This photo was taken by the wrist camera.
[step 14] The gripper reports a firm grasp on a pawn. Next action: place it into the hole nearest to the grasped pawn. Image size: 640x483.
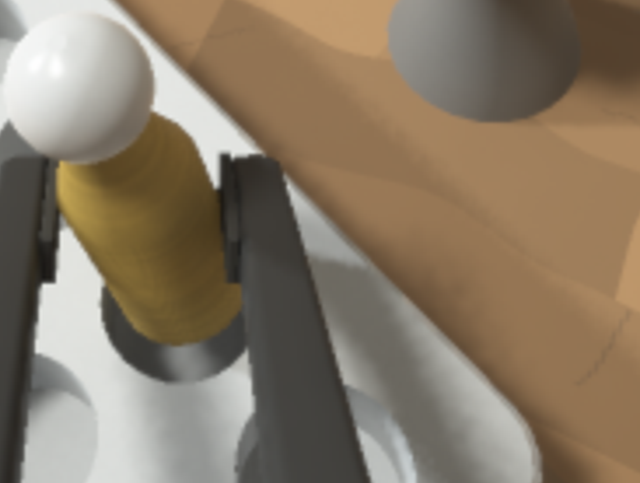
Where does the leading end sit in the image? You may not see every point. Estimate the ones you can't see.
[184, 282]
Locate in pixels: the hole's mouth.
[180, 300]
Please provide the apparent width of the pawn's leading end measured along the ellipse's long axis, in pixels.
124 px
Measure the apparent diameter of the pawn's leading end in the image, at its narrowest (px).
112 px
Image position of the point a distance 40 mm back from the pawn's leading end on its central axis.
[84, 95]
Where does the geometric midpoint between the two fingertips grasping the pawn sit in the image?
[140, 172]
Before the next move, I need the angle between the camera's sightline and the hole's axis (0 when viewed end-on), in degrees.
20 deg
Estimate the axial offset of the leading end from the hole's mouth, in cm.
0.2 cm
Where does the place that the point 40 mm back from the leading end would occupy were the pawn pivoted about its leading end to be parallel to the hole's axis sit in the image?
[157, 120]
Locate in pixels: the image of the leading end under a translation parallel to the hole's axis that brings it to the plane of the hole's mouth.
[185, 287]
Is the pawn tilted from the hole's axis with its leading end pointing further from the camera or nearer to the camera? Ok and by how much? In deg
nearer, 6 deg
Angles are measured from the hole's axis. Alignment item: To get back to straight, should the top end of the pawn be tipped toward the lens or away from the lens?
The top end should be tipped 6° toward the lens.
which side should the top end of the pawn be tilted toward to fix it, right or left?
right
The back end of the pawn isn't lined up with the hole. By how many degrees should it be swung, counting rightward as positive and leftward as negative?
+9°
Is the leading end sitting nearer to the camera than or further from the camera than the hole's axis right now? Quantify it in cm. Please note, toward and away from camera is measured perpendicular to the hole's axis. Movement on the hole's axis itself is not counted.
further, 0.1 cm
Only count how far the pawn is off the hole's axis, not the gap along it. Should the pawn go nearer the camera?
Yes
